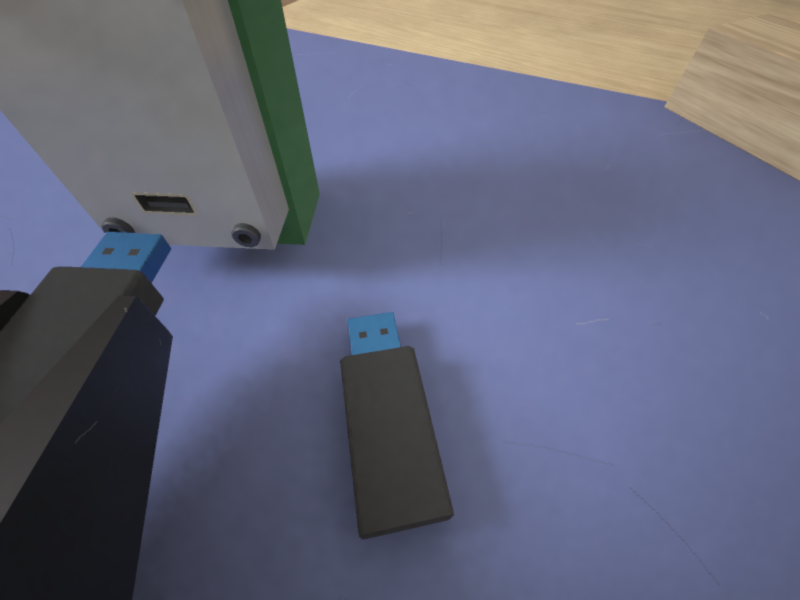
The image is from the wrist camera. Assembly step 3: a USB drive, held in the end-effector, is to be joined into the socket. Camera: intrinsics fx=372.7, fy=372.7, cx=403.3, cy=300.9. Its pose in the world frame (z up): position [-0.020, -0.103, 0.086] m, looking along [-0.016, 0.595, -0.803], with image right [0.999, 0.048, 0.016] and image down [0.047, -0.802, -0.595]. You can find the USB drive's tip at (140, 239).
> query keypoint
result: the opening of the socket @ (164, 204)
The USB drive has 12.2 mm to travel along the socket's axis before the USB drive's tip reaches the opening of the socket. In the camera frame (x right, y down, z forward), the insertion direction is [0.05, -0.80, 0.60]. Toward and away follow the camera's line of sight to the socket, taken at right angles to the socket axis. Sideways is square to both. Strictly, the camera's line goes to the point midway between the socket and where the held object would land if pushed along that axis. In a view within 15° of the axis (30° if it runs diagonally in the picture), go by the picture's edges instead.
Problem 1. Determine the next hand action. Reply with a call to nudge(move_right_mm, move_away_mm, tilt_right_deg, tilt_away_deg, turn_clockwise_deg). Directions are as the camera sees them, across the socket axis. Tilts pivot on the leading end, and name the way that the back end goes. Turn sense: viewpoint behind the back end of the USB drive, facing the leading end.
nudge(0.1, 0.1, 0, 0, 0)
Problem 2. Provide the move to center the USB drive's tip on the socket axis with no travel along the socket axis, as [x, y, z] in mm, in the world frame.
[0.0, 0.0, -0.1]
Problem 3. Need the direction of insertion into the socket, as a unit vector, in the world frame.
[0.00, 1.00, 0.00]
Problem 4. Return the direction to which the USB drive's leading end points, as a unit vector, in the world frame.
[0.00, 1.00, 0.00]
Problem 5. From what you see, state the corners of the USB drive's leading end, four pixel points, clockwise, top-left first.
(106, 231), (162, 233), (172, 248), (119, 246)
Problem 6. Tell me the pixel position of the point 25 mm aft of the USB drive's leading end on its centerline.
(74, 339)
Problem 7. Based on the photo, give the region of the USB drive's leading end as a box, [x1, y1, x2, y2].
[106, 231, 172, 248]
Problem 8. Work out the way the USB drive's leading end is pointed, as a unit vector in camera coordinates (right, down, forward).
[0.05, -0.80, 0.59]
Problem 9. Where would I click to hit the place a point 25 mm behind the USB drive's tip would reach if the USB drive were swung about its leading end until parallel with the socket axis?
(73, 339)
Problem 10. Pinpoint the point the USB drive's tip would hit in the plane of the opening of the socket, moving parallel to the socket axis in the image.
(164, 203)
